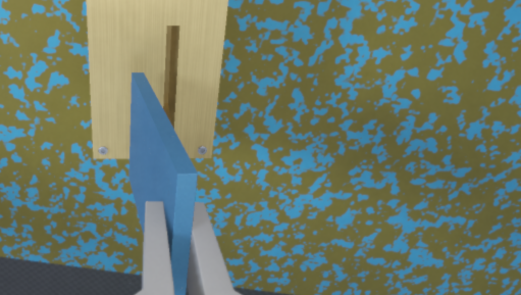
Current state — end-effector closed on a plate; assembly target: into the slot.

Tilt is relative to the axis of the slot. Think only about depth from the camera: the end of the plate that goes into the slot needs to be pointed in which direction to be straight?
Toward the camera

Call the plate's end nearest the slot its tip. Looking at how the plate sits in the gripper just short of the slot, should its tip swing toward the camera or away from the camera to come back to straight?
Its tip should swing 2° toward the camera.

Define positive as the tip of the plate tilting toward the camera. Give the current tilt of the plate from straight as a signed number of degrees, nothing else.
-2

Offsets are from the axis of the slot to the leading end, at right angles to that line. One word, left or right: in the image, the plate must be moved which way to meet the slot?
right

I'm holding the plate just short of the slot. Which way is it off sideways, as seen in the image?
Left.

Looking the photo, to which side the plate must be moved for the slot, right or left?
Right

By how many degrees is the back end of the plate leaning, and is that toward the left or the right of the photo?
7°, toward the right.

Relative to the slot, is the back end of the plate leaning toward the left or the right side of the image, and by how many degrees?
Toward the right side, 7 degrees

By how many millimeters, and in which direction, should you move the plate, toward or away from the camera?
15.7 mm toward the camera
